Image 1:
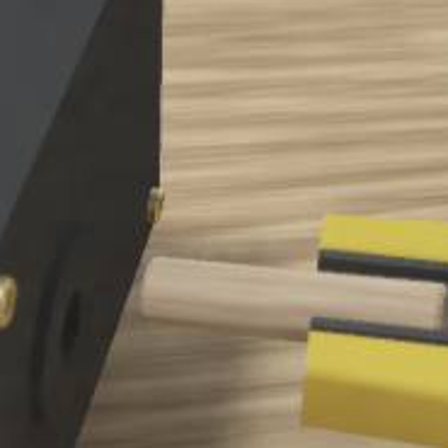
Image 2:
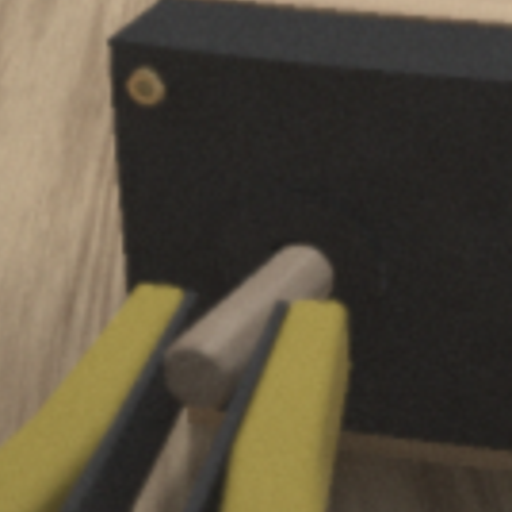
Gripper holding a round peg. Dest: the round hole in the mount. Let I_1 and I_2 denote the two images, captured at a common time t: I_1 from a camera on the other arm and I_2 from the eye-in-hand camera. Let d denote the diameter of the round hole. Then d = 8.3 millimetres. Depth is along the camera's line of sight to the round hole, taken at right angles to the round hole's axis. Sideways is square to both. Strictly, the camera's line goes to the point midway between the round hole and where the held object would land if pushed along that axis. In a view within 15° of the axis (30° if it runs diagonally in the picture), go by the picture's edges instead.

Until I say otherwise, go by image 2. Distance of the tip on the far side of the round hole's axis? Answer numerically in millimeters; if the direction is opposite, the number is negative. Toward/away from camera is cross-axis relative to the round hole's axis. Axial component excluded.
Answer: -5.2
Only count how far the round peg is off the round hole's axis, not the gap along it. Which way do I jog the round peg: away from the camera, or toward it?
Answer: away
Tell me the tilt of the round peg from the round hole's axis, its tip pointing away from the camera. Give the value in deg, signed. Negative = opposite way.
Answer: 6.6
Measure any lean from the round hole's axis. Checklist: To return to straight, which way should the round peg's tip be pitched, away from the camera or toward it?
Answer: The tip should be pitched 6.6° toward the camera.
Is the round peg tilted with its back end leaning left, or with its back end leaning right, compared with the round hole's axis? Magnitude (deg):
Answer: left, 7.3°
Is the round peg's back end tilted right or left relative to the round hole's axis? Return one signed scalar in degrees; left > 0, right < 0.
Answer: 7.3
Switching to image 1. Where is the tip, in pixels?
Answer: [149, 290]
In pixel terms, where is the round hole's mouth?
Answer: [71, 327]
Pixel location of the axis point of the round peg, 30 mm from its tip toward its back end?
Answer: [423, 318]
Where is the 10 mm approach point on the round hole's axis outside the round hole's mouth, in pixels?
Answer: [161, 342]
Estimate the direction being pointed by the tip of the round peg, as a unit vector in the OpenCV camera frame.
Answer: [-0.97, -0.09, 0.23]
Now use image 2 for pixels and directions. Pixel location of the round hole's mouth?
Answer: [296, 268]
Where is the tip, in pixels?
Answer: [304, 274]
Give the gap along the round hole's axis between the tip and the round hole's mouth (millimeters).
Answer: 7.9 mm
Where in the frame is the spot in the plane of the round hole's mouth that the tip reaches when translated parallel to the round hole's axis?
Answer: [321, 244]
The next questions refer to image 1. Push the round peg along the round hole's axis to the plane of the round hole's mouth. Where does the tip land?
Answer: [78, 278]
